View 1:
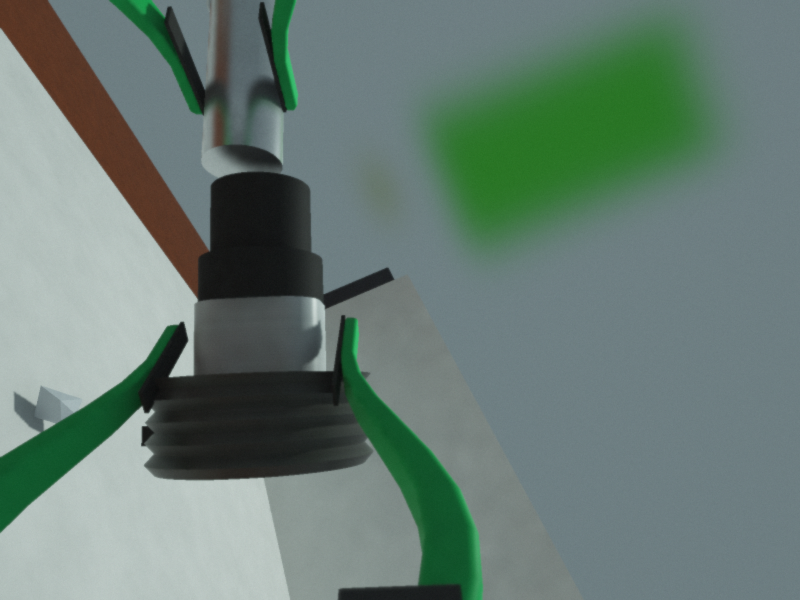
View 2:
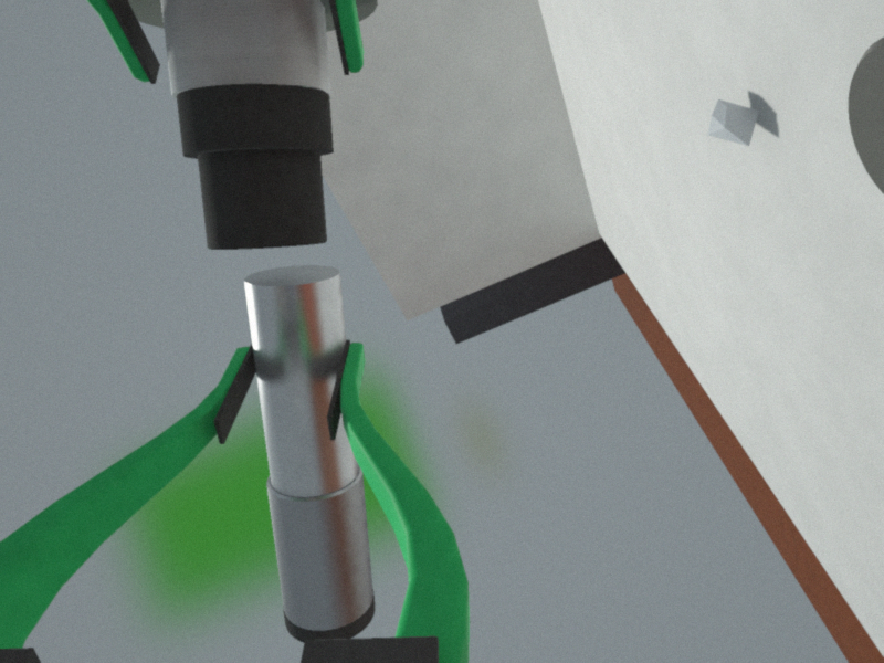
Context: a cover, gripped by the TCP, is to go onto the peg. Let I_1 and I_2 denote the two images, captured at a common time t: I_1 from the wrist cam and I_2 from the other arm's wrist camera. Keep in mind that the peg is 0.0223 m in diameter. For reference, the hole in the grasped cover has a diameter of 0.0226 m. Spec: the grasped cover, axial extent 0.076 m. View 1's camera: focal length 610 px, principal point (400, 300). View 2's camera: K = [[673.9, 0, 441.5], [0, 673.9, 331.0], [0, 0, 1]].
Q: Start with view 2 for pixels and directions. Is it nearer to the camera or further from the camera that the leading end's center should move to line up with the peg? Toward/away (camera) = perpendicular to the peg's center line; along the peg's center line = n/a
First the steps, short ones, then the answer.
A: View 2: leading end at (268, 245), peg at (292, 275)
View 1: leading end at (261, 189), peg at (242, 165)
Let g be the gap along the axis, d the offset away from view 2's camera, and s the offset to the right in view 2
s ≈ -4.7 mm
In view 2 it looks 7.5 mm out along the axis: 0.98 g + 0.2 d = 7.5
In view 1 it looks 5.3 mm across the axis (right is positive): 0.51 d - 0.86 s = 5.3
Solving: g = 7.1 mm, d = 2.5 mm
Final answer: Nearer
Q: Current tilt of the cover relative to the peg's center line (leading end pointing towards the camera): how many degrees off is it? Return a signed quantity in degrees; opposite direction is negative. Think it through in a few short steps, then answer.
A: If it were straight, the cover would be seen about 81° from end-on
It's seen about 88° from end-on
Its back end leans 88 - 81 = 7° further from the camera, so its leading end points nearer to the camera
Final answer: 7
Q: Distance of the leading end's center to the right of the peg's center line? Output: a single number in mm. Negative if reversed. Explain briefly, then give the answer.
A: Leading end at (268, 245), peg at (292, 275)
Gap along the axis ≈ 7.1 mm
Pushed straight on, it lands at (272, 274)
Its miss has a component of 20.1 px to the left
Scale that way ≈ 4.31 px/mm
Offset = 20.1 / 4.31 = 4.7 mm
Final answer: -4.7
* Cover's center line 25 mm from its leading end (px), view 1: (261, 276)
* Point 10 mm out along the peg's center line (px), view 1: (241, 197)
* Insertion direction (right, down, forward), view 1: [-0.04, -0.96, 0.28]
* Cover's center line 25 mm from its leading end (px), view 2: (258, 135)
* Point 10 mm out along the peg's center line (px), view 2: (287, 233)
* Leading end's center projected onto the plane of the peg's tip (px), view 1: (261, 166)
